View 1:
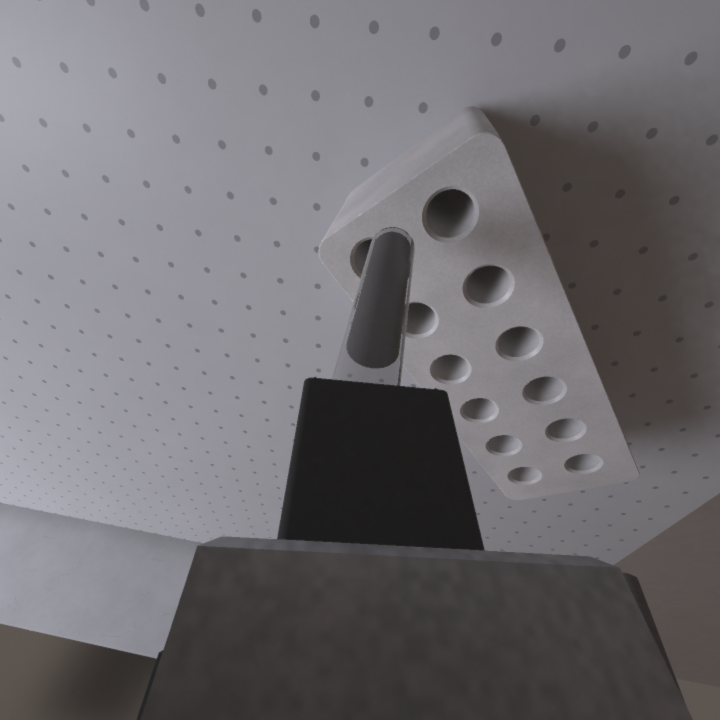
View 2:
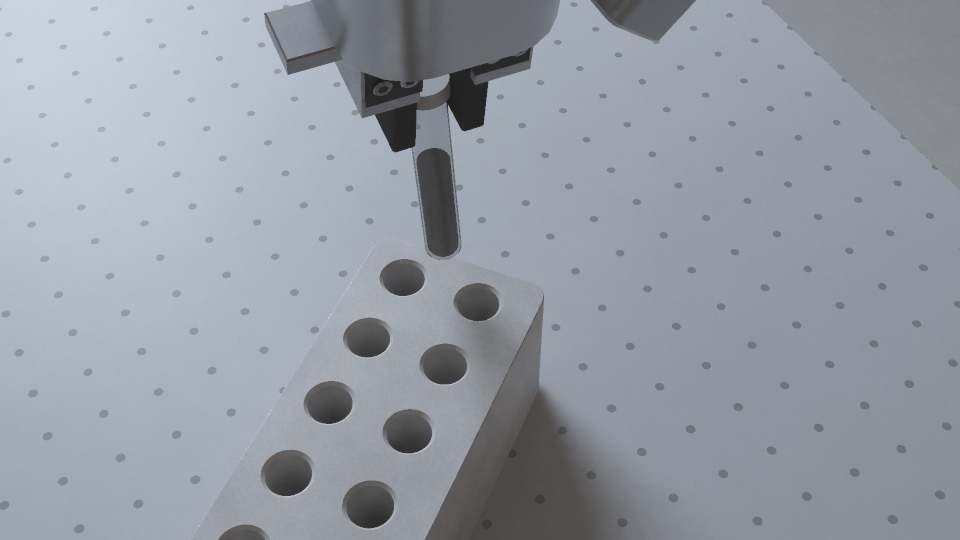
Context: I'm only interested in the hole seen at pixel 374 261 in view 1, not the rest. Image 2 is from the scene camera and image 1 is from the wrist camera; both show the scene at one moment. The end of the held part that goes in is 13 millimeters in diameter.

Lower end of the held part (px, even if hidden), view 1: (392,247)
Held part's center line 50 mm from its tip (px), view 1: (369,365)
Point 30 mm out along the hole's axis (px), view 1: (360,306)
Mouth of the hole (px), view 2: (403,277)
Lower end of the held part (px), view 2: (443,247)
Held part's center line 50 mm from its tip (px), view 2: (432,150)
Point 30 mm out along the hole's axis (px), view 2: (399,222)
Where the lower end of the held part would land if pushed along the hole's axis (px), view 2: (444,276)
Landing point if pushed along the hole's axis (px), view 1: (397,226)
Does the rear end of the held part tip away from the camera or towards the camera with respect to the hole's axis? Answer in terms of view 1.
Away
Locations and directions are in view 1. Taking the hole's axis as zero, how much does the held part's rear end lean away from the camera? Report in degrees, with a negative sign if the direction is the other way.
3
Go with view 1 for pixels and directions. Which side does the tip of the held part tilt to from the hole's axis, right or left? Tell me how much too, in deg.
Left, 1°
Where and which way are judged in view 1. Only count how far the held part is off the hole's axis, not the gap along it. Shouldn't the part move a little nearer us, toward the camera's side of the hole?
No
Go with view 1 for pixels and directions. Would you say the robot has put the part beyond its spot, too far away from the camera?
No
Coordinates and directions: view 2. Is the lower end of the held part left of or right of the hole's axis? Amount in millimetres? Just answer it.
Right, 14.8 mm
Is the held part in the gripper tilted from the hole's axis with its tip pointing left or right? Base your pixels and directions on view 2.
Right
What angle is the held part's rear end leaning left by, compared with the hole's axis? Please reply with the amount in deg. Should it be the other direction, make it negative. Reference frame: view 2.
3
